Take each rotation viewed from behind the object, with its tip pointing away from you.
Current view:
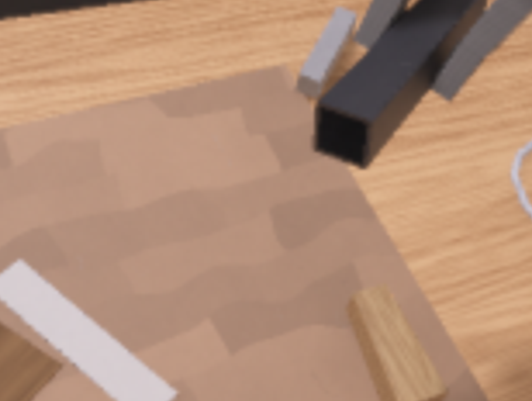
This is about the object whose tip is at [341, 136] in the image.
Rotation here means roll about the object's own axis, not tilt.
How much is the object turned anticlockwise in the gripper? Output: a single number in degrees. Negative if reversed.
-17
